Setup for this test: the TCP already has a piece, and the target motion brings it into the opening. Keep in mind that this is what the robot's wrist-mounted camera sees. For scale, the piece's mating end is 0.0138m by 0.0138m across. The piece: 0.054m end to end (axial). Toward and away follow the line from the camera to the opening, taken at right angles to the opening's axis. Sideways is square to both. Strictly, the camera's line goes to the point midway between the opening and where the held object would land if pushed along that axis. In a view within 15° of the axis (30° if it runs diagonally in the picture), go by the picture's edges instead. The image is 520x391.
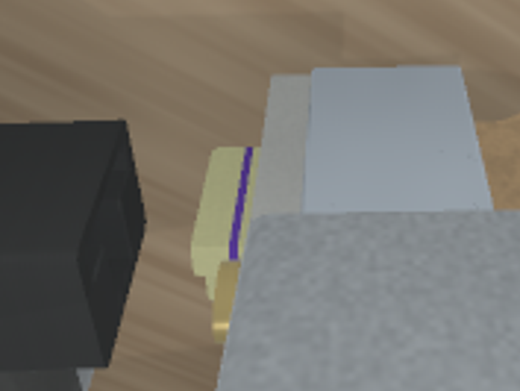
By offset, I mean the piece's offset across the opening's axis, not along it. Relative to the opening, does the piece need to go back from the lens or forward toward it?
Forward toward the lens, 4 mm.

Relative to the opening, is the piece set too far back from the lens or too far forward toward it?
Too far back from the lens, 4 mm.

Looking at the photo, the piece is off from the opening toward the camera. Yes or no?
No
